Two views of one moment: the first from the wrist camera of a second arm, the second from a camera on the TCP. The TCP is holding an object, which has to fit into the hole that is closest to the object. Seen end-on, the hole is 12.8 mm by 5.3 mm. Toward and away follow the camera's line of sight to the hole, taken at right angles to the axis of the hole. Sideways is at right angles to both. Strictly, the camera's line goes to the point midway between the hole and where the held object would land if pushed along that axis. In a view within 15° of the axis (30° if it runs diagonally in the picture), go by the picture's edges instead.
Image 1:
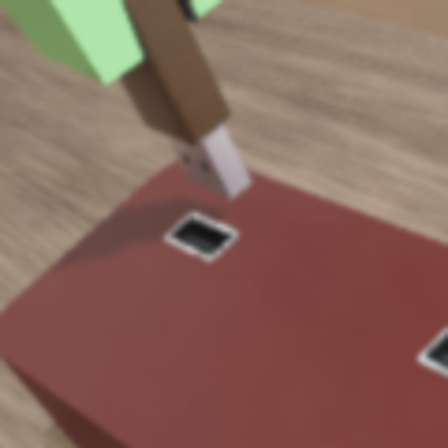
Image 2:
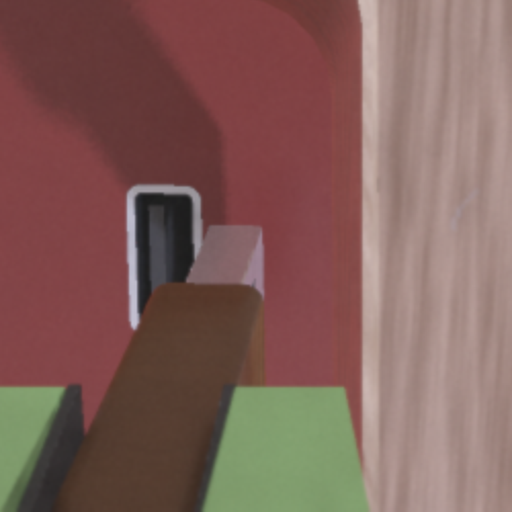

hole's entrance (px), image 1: [201, 236]
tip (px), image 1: [220, 182]
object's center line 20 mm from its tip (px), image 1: [166, 77]
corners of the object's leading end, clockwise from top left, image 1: [188, 181], [209, 164], [253, 182], [232, 200]
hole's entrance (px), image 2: [165, 261]
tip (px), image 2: [237, 290]
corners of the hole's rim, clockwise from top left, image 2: [134, 191], [193, 193], [196, 329], [138, 327]
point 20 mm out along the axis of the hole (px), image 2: [95, 378]
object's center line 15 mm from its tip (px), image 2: [203, 390]
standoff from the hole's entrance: 5 mm
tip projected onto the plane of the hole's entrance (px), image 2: [249, 264]
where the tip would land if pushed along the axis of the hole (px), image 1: [234, 205]
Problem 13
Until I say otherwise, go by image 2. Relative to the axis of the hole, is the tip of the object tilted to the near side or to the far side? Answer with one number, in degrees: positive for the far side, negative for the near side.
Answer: -1
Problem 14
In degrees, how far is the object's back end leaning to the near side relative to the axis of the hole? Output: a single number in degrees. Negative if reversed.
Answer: -1
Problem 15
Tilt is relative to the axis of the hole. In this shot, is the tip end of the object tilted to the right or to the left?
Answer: It's tilted to the left.
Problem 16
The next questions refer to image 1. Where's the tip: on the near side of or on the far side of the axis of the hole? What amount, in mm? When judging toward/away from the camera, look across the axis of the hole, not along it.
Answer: 3 mm to the far side
